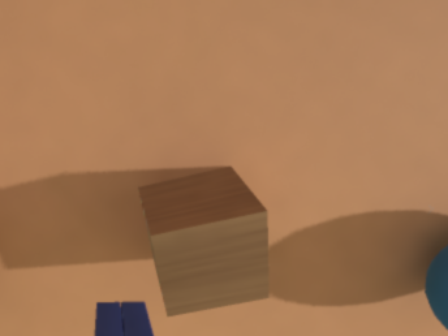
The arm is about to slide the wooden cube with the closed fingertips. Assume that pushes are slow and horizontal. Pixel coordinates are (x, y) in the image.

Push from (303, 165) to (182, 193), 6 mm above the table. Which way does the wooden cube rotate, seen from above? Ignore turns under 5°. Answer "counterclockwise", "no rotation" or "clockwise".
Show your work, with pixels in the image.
In the image, it goes mostly left.
The center of mass is at (199, 239). Projected to the push's height, it's at (191, 221).
The push's line passes above the center of mass.
Pushing left, above the center of mass, turns it counterclockwise.
Answer: counterclockwise
